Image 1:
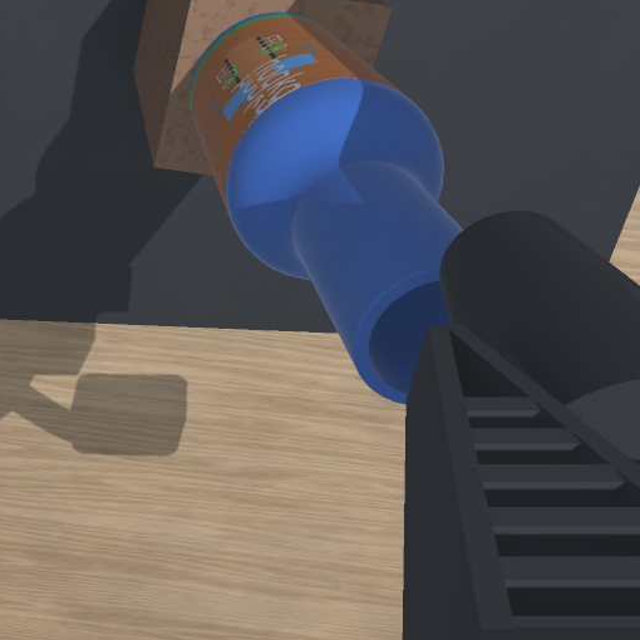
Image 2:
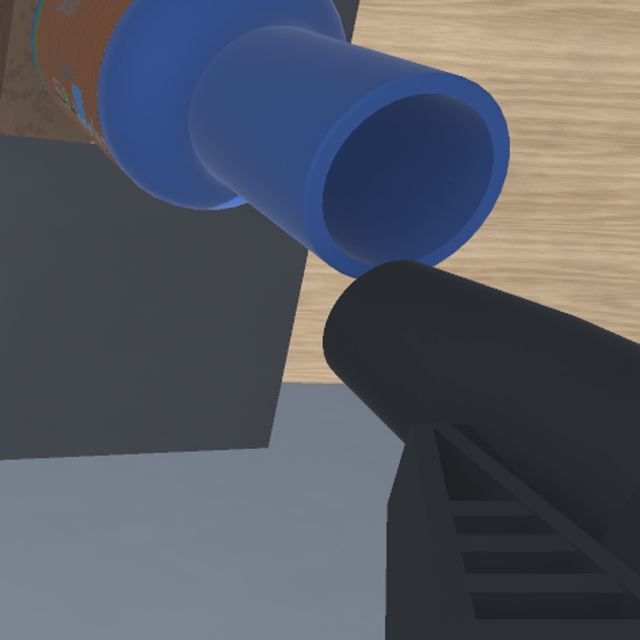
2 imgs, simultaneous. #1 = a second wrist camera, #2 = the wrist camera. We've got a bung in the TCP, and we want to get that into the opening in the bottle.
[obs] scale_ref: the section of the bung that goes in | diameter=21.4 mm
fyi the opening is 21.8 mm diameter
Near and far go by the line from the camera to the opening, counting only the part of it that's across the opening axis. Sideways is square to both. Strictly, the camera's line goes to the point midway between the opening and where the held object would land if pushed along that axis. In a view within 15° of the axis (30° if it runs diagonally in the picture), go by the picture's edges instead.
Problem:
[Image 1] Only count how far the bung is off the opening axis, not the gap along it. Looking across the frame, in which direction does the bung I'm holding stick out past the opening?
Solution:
To the right.

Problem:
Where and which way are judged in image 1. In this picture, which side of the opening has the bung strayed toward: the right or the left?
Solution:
It has strayed toward the right.

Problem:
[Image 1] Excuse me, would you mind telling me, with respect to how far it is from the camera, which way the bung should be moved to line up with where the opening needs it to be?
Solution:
Farther from the camera

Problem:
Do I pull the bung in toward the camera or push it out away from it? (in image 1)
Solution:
Push it out away from the camera, 9.7 mm.

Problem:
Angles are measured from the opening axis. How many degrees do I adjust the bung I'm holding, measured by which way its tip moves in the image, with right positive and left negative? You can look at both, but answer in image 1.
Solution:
-5°
